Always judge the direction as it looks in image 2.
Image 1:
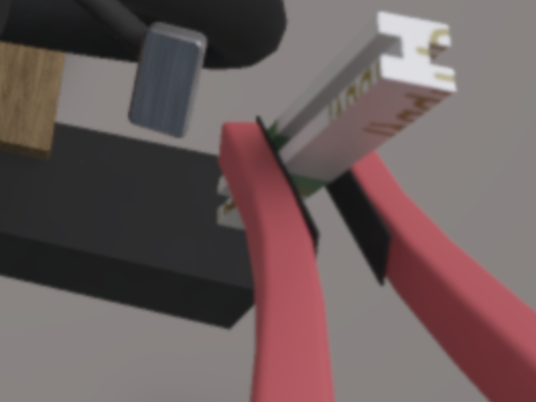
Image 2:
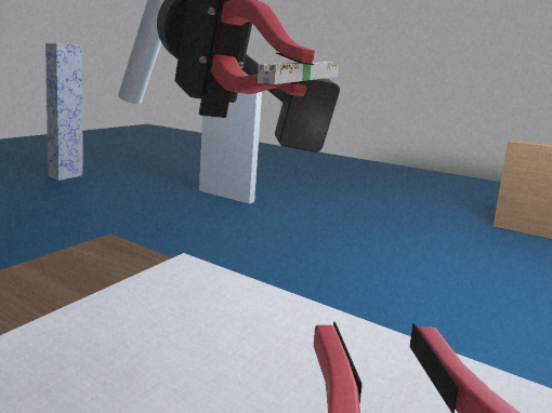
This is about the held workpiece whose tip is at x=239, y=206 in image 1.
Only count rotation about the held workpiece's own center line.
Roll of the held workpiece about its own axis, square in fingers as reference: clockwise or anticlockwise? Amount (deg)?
Anticlockwise, 11°
